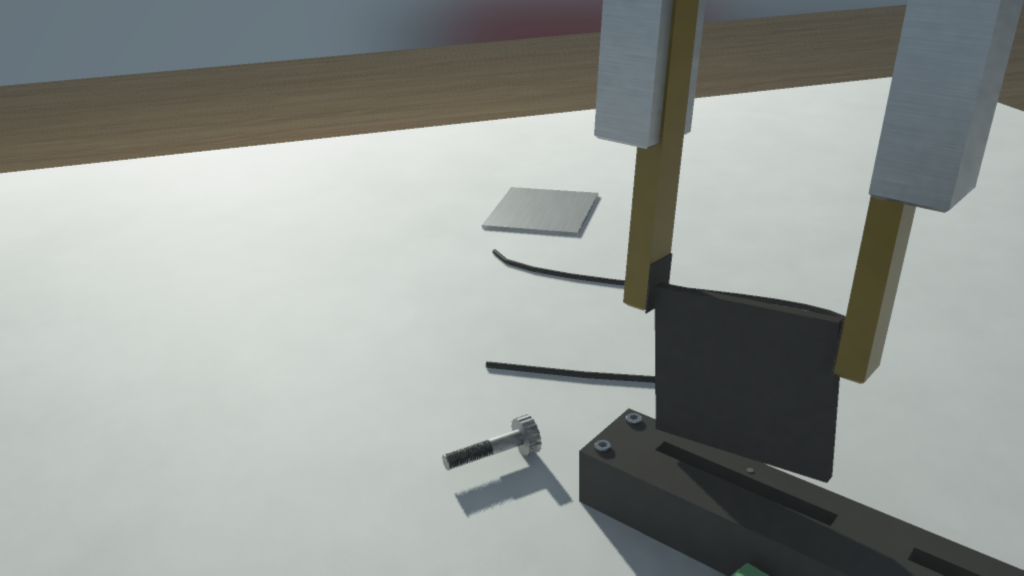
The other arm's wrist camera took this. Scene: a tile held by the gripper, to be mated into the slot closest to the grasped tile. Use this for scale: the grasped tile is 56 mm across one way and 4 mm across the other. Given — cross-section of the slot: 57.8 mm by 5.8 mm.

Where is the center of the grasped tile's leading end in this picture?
(738, 451)
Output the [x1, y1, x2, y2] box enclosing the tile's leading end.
[655, 424, 832, 483]
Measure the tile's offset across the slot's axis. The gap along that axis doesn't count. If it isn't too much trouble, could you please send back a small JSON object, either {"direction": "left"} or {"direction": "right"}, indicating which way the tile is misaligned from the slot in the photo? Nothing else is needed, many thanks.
{"direction": "left"}
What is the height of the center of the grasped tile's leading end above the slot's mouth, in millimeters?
8.0
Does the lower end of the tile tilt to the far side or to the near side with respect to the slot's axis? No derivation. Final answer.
Near side
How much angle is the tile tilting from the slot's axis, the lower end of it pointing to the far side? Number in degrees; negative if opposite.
-6
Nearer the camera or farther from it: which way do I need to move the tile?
Nearer the camera.
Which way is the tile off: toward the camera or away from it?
Away from the camera, 3.5 mm.
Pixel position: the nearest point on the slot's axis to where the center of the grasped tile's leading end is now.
(743, 460)
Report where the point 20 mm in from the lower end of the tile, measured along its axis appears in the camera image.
(740, 393)
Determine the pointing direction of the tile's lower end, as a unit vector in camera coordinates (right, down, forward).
[0.07, 0.93, 0.35]
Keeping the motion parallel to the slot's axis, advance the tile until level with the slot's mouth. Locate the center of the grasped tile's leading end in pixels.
(736, 472)
